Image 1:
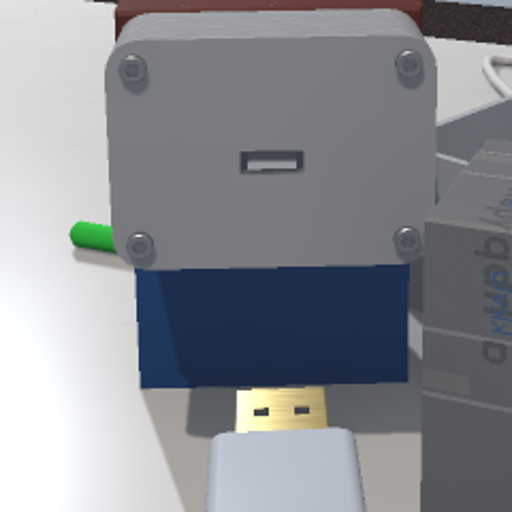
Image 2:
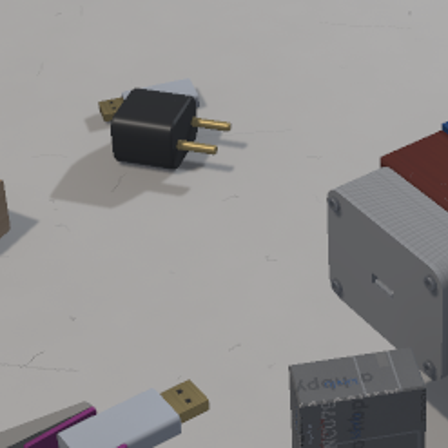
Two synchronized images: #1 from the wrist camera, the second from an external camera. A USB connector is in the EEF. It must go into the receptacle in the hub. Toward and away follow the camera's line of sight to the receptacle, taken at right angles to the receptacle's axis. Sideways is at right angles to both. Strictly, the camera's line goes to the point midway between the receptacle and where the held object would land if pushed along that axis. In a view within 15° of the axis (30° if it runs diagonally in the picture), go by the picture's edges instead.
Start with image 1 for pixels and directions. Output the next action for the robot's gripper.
Shift the USB connector 7 mm toward the camera. Then push it straight in.
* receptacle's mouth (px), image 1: (271,162)
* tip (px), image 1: (280,402)
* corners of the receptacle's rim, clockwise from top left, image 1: (239,151), (303,149), (303,173), (240,175)
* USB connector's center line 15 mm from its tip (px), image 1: (283,470)
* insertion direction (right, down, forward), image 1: [-0.02, -0.21, 0.98]
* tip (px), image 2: (199,394)
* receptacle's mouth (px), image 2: (382,287)
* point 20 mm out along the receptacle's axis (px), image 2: (334,310)
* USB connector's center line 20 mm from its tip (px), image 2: (145,420)
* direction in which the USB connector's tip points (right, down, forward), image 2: [0.82, -0.31, 0.48]
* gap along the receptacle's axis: 73 mm
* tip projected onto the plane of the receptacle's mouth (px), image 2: (382,304)
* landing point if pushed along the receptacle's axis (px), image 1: (272,198)
